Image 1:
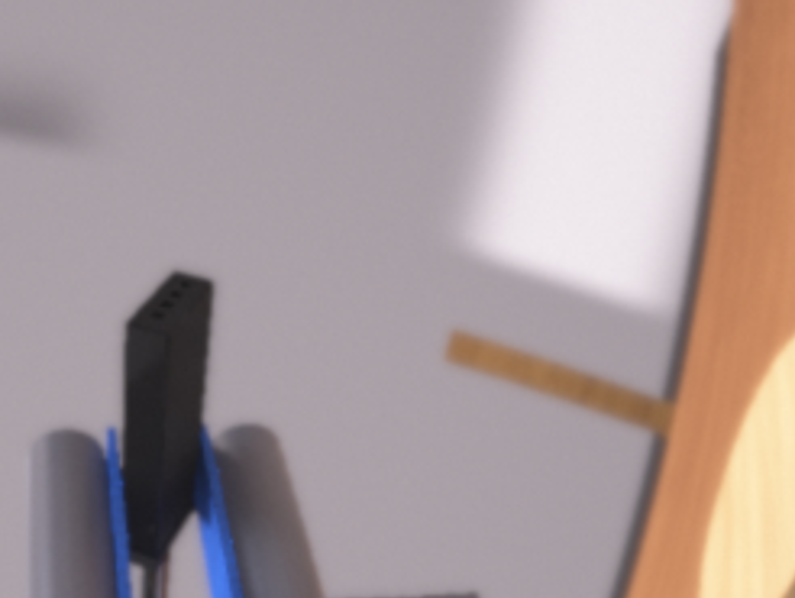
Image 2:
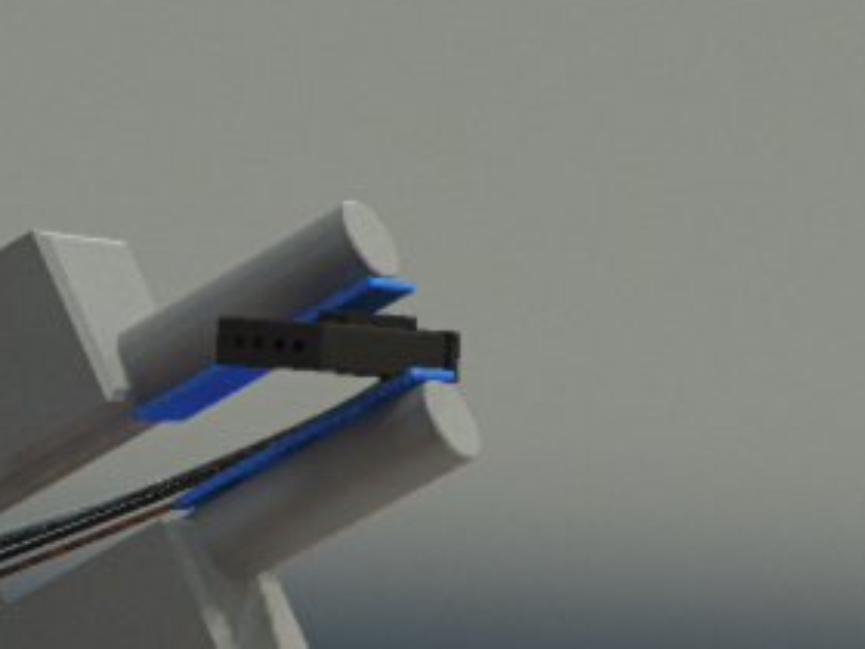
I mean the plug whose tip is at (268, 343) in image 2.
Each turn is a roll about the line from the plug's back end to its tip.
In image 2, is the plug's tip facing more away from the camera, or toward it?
toward
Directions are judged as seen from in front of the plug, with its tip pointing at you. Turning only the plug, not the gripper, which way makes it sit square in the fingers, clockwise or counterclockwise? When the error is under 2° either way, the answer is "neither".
counterclockwise
